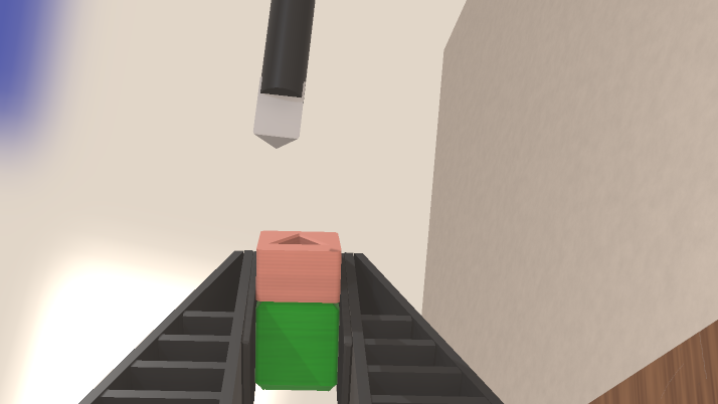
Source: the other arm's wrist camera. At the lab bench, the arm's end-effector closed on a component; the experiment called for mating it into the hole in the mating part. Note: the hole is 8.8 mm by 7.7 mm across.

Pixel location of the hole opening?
(299, 240)

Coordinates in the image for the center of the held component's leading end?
(276, 140)

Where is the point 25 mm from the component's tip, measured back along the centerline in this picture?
(292, 9)

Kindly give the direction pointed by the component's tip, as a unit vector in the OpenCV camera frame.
[-0.11, 0.97, -0.23]

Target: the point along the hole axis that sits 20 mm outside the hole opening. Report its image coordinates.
(301, 119)

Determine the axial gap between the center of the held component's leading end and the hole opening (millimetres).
15.8 mm

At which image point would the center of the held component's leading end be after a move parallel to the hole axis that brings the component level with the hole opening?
(274, 230)

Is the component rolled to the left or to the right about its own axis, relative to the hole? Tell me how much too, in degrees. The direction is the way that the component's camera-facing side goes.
0°

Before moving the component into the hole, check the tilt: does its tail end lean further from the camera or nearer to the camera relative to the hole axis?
Further

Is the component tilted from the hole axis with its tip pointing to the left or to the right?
Left

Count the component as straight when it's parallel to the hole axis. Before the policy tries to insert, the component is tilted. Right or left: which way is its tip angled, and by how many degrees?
Left, 5 degrees

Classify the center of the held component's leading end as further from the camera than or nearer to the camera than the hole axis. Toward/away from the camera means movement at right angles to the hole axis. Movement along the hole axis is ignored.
Further

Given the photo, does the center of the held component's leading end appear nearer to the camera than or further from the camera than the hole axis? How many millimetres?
Further, 7.9 mm
